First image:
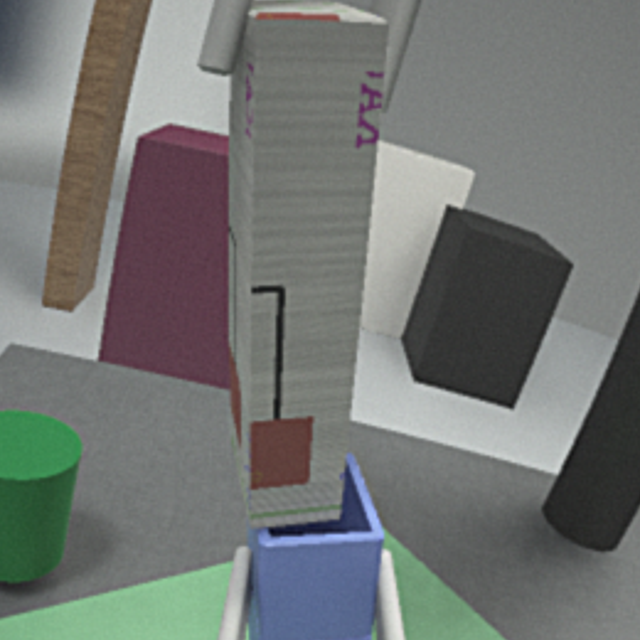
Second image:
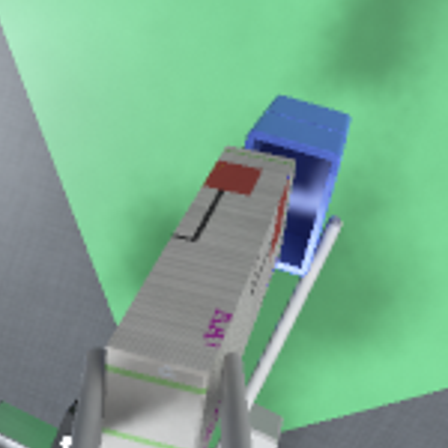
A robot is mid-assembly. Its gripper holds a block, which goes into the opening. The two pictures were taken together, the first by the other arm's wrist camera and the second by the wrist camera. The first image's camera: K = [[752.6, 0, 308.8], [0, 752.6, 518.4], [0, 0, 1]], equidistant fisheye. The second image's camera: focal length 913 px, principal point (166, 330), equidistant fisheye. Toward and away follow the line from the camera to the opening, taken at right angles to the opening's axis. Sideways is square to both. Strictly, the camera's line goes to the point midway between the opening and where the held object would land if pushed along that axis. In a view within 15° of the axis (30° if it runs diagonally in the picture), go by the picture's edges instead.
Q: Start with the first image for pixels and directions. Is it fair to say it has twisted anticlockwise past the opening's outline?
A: Yes

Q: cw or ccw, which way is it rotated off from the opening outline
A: ccw

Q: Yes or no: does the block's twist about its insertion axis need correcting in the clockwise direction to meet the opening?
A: Yes

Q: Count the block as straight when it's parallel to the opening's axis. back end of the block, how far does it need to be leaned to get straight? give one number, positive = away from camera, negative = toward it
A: +9°

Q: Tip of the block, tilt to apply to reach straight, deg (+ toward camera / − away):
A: 9°

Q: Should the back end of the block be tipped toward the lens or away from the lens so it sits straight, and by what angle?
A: Away from the lens, 9°

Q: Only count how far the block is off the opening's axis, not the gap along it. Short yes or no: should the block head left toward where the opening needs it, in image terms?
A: No

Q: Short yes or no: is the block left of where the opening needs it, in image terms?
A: Yes

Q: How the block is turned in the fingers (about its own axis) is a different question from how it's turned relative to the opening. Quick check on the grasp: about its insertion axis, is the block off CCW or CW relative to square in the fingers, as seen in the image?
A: CW
